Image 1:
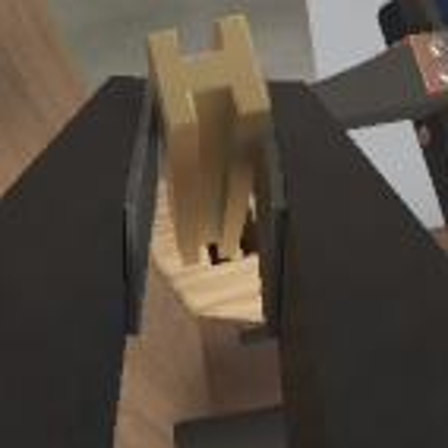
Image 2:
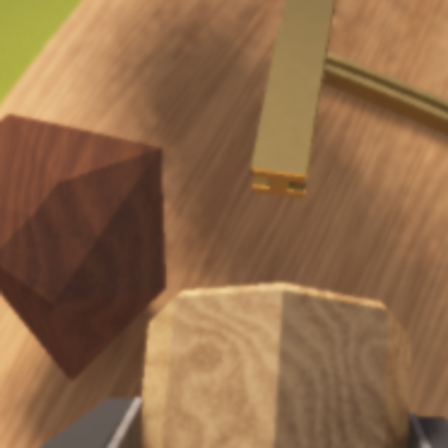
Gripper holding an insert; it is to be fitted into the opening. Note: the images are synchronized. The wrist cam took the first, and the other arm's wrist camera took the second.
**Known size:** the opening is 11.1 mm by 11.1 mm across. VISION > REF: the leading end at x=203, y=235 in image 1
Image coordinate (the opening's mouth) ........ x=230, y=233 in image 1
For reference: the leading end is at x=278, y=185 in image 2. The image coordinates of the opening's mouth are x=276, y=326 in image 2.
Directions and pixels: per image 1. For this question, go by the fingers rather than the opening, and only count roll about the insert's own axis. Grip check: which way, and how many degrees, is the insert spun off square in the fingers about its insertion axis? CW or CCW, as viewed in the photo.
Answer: CCW 15°
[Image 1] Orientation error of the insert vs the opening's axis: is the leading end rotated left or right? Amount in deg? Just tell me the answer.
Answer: Right, 1°
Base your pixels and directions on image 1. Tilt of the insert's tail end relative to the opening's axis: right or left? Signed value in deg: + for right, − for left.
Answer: -1
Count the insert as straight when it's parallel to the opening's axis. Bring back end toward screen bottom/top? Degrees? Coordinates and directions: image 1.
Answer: Toward screen bottom, 5°
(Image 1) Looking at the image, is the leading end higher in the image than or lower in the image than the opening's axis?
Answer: Lower
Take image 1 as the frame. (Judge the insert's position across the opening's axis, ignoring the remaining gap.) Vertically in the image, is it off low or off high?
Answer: Low
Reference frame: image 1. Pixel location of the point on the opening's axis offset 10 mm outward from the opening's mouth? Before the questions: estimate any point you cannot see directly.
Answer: x=232, y=228
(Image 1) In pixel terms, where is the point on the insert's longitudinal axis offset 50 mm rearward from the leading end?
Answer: x=204, y=164
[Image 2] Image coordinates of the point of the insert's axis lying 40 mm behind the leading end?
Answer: x=308, y=15
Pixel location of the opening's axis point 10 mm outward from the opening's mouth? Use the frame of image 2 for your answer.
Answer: x=279, y=267
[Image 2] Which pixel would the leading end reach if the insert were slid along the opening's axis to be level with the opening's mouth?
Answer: x=268, y=336
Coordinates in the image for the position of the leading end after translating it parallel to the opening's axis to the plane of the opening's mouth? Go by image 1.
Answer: x=200, y=247
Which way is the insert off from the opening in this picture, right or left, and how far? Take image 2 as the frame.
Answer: Left, 1 mm
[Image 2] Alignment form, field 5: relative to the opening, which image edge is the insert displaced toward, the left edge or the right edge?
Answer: Left edge
